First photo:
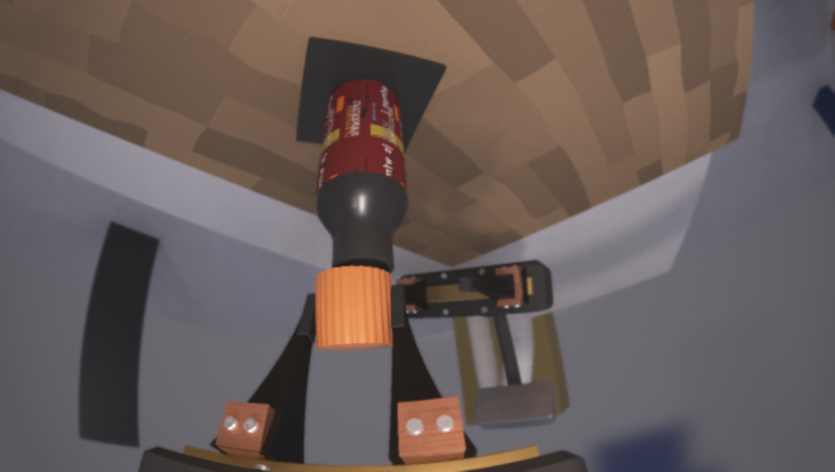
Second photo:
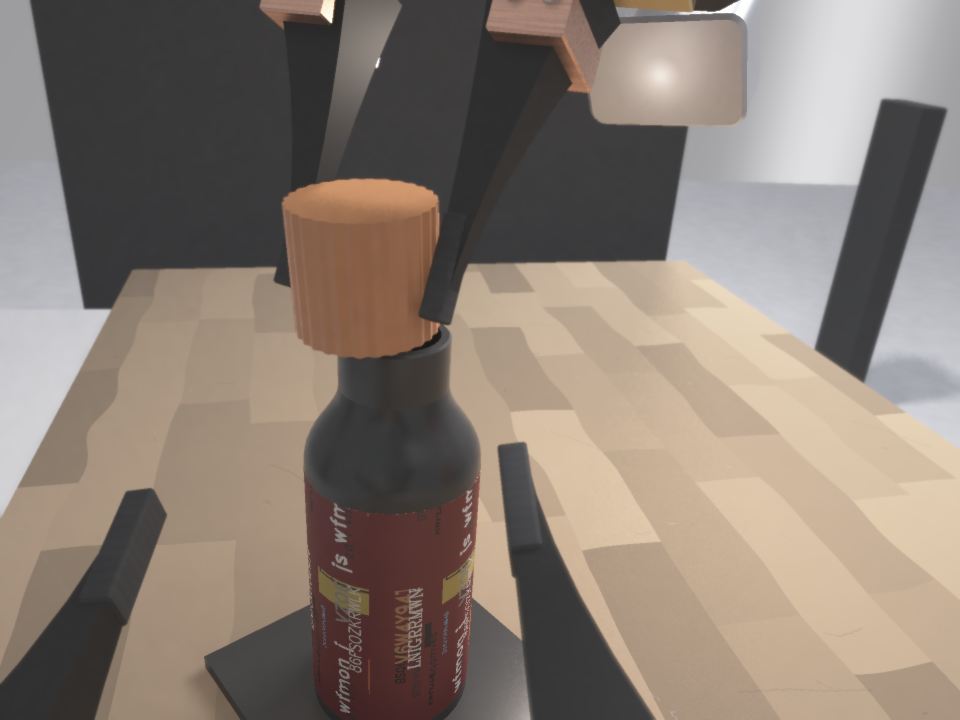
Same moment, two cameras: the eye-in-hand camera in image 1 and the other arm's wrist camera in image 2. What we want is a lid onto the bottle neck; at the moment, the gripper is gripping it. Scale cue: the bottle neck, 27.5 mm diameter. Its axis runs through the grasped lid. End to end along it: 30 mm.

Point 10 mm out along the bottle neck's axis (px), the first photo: (364, 291)

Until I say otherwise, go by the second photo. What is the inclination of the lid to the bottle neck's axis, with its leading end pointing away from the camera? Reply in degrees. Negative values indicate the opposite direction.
2.9

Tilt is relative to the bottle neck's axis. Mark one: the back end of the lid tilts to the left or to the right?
left
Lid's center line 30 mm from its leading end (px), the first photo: (356, 345)
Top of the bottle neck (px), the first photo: (363, 270)
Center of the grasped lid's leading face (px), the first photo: (353, 278)
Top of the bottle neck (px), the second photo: (394, 332)
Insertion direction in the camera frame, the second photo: [-0.06, 0.90, 0.43]
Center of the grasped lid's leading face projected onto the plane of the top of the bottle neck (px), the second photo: (368, 332)
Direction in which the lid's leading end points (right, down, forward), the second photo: [-0.02, 0.88, 0.48]
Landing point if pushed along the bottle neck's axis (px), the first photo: (353, 274)
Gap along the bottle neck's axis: 2 mm
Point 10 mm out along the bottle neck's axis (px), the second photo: (395, 293)
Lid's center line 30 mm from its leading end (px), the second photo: (361, 201)
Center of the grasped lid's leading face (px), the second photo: (368, 324)

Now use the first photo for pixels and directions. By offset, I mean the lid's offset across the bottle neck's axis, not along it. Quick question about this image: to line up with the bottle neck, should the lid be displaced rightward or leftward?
It should be displaced rightward.

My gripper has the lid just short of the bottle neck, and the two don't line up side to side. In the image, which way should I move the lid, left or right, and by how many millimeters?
Right, 4 mm
